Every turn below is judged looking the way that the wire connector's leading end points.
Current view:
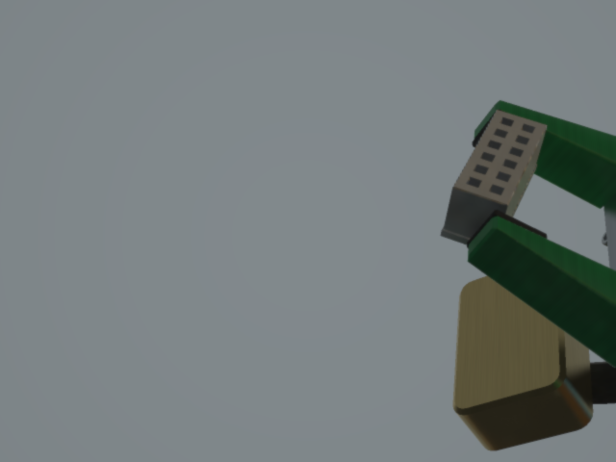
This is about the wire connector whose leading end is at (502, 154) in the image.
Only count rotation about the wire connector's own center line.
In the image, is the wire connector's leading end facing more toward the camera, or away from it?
Toward

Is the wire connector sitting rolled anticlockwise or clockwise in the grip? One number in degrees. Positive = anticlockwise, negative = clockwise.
16
